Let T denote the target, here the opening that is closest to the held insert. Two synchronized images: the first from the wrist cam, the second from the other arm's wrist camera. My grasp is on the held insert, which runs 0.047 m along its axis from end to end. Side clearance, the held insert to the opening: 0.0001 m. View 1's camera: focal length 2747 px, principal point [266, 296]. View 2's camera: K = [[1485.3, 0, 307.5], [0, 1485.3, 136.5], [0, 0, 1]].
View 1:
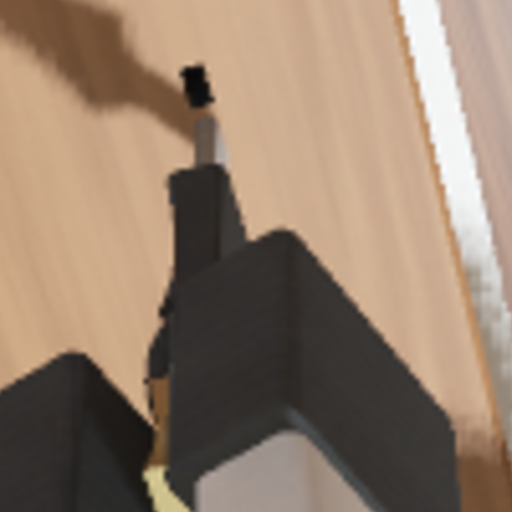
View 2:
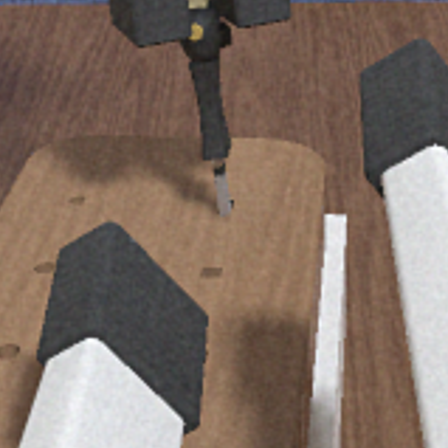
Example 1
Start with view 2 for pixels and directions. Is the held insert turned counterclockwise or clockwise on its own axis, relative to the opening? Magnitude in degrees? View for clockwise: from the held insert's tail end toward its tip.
Can't tell exactly from this view: somewhere between 11° clockwise and 19° counterclockwise. I'd look again from closer, or from another side.
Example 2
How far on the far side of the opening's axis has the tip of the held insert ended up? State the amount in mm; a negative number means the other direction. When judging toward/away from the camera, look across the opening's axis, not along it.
-4.4
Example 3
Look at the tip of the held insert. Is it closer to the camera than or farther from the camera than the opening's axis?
closer
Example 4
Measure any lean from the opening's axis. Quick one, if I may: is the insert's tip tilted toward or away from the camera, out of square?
Toward
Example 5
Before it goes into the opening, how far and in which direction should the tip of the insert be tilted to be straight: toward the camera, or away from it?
4° away from the camera
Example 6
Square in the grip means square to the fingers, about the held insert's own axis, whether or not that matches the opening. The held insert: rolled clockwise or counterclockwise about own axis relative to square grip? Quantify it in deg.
Hard to tell from this view: somewhere between 37° clockwise and 7° clockwise. I'd look again from closer, or from another side.
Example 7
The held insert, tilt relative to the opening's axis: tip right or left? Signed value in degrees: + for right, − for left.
+6
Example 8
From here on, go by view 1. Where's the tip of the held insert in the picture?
[211, 136]
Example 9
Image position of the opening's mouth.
[196, 86]
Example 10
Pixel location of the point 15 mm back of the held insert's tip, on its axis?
[208, 244]
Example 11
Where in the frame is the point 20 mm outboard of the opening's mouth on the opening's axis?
[228, 238]
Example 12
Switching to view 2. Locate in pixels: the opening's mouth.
[227, 203]
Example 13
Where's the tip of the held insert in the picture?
[225, 212]
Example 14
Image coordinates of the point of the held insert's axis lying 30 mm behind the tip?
[202, 44]
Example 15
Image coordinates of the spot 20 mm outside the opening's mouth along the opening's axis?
[225, 96]
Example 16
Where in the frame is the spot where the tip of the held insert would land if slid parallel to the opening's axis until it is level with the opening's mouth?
[225, 214]
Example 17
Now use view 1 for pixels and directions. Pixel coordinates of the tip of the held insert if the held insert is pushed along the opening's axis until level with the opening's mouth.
[211, 133]
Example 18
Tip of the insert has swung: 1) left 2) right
2
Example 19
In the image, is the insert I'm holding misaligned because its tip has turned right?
Yes
